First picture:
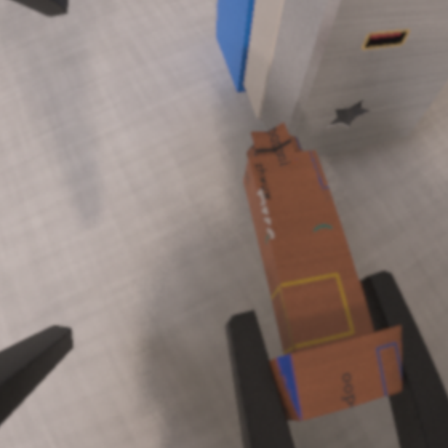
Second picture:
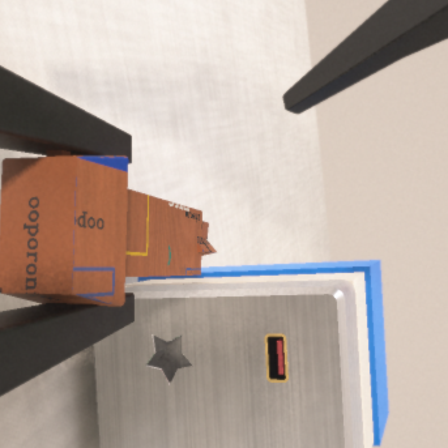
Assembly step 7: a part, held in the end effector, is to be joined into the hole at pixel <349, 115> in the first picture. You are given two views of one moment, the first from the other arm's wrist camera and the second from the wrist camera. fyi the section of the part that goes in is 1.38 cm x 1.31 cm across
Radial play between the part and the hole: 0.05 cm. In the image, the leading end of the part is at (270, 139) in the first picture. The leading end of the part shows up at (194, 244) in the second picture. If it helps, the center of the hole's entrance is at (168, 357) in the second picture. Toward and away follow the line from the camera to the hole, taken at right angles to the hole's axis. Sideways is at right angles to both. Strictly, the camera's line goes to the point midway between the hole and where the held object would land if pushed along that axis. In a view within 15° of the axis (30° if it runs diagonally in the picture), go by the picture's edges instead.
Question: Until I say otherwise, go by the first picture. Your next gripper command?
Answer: Swing the part's rear end 2.0° right and 6.1° away from the camera, pivoting on its leading end. Twist it 2.6° counterclockwise, as seen from its rear end. Move the part 23 mm right and 30 mm away from the camera. Then guide it straight in.
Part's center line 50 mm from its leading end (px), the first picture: (326, 339)
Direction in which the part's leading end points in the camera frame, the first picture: [-0.15, -0.84, 0.51]
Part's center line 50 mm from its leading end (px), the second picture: (90, 231)
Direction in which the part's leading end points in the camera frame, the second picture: [0.19, 0.06, 0.98]
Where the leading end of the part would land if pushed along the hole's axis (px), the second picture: (213, 242)
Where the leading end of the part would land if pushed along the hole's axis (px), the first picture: (255, 100)
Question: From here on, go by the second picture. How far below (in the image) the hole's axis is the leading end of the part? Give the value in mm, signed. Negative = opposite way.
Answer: -29
